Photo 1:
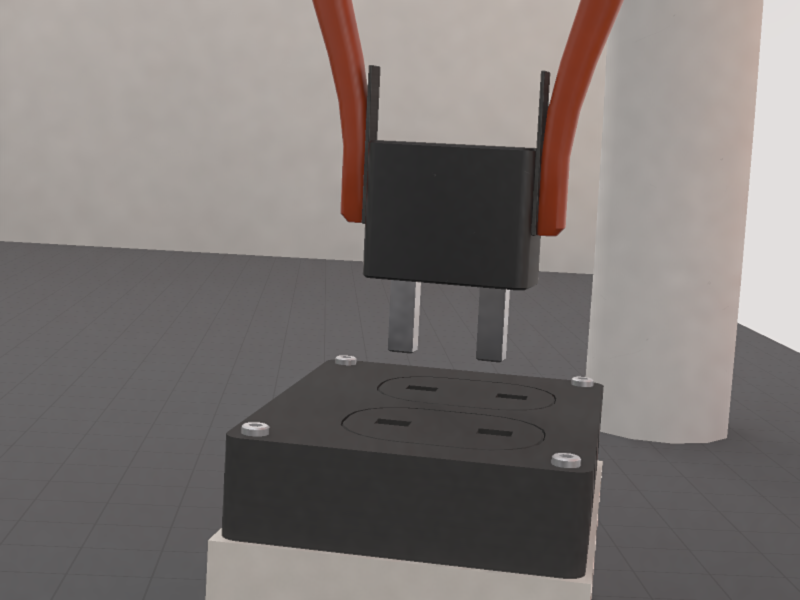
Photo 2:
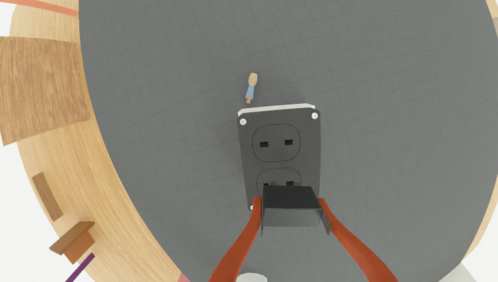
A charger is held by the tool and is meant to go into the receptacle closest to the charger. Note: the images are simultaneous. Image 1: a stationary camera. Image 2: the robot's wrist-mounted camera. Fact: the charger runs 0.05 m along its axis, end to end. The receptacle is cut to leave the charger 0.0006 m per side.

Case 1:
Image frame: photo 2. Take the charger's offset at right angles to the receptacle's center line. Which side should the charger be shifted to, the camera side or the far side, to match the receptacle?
The far side, 5.0 mm.
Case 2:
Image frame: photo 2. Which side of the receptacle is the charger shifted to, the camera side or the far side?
The camera side, 5.0 mm.
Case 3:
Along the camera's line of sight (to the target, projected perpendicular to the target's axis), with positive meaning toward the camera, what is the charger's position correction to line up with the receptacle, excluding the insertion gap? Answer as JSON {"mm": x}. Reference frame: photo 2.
{"mm": -5.0}
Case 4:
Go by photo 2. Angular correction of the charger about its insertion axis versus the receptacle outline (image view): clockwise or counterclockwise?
counterclockwise
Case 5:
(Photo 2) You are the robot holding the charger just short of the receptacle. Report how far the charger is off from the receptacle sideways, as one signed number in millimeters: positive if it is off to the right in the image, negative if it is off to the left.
+5.6 mm
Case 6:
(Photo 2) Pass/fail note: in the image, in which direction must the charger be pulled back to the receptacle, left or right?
Left
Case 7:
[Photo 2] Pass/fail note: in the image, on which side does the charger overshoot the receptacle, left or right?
Right
